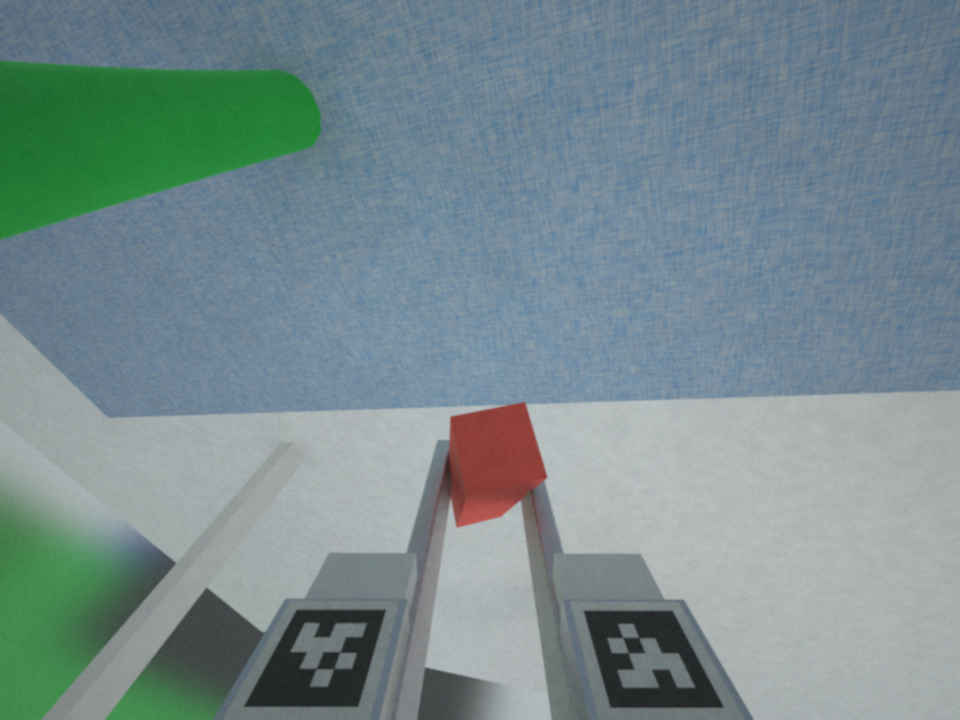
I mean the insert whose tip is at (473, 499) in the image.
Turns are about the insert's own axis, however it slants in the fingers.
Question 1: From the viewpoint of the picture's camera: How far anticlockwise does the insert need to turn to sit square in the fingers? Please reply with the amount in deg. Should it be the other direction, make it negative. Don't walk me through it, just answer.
-13.8

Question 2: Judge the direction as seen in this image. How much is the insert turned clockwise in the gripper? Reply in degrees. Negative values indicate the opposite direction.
-13.8

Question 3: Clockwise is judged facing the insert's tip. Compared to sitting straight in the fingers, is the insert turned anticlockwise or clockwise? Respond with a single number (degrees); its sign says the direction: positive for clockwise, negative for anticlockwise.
+13.8
